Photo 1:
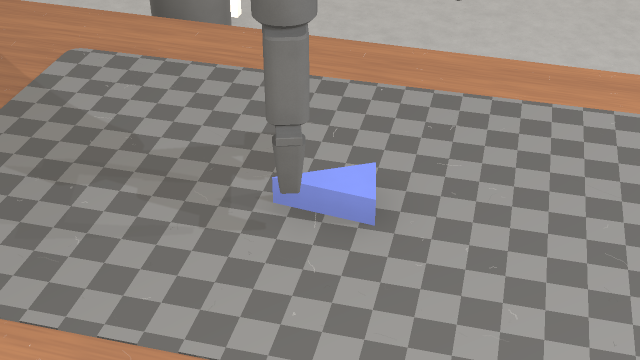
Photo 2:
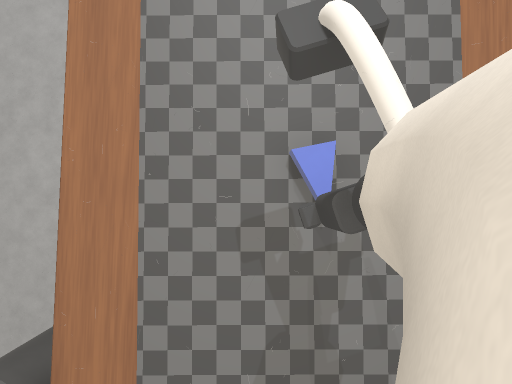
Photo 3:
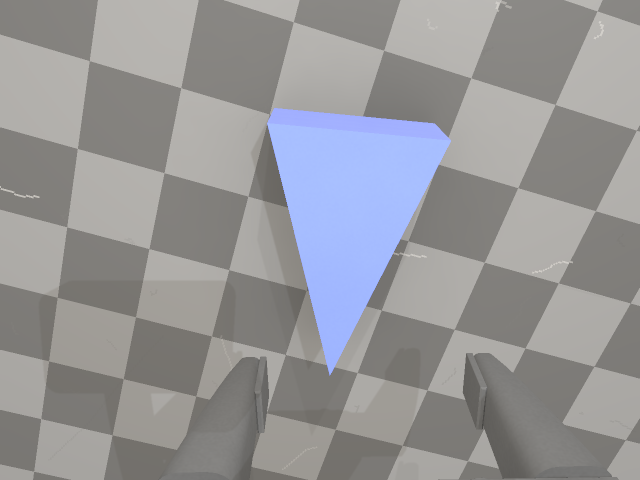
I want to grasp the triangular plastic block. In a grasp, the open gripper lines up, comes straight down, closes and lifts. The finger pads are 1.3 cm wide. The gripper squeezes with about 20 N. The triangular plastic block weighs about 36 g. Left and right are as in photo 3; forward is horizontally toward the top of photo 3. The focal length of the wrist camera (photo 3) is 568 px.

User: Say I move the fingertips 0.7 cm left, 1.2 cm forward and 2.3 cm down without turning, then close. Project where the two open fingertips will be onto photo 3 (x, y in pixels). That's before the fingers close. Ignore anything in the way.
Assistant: [250, 296] and [426, 293]

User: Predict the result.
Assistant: It's held firmly, and lifts cleanly.
